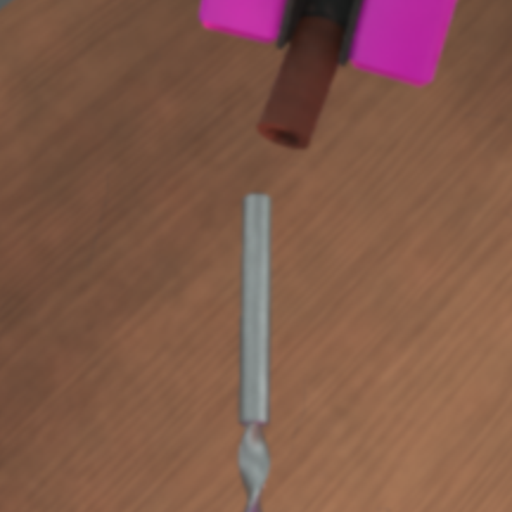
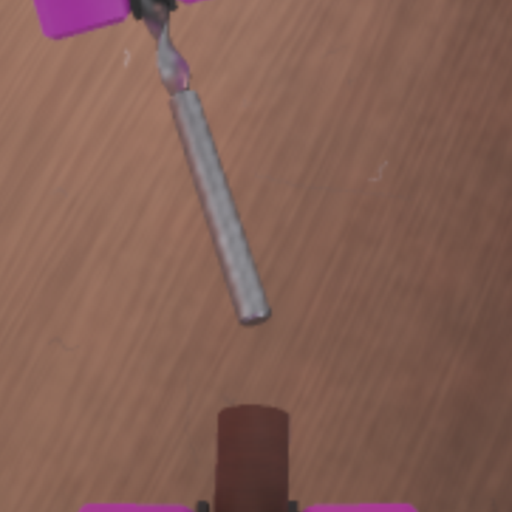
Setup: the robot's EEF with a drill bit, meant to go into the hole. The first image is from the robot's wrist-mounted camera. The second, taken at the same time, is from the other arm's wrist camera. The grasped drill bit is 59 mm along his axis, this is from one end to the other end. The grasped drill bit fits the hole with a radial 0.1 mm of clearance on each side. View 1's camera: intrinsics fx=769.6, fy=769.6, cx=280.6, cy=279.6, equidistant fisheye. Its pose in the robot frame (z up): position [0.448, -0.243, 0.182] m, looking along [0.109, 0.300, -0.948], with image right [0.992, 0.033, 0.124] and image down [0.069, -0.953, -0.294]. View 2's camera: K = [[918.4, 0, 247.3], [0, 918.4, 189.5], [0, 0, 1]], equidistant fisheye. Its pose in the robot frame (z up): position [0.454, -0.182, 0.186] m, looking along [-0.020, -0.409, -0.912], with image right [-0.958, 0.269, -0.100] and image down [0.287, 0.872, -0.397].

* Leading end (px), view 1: (257, 197)
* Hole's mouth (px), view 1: (282, 136)
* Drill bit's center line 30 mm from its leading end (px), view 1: (254, 458)
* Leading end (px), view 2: (256, 321)
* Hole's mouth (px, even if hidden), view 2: (253, 415)
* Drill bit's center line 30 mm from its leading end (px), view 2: (174, 71)
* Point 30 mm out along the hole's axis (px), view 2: (261, 155)
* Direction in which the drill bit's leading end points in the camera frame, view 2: [0.30, 0.87, -0.40]
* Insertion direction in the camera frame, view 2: [-0.03, 0.85, -0.53]
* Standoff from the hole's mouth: 9.0 mm
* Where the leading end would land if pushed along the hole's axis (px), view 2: (253, 409)
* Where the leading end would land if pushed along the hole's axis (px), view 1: (282, 130)

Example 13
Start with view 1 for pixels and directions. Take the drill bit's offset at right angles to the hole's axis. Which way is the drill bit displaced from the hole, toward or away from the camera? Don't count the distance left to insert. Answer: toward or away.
toward

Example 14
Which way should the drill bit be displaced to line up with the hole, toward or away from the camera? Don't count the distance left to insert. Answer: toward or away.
away

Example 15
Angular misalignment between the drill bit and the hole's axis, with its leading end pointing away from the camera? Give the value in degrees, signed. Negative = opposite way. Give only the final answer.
+9.7

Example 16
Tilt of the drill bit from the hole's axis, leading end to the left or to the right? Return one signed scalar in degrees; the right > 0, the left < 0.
-18.0

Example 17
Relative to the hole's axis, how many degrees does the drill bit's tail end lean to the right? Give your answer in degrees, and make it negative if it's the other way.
+18.0

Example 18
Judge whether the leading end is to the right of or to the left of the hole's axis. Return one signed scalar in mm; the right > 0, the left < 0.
-0.3

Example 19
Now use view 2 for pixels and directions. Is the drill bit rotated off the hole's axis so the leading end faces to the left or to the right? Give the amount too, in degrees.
Right, 19.2°
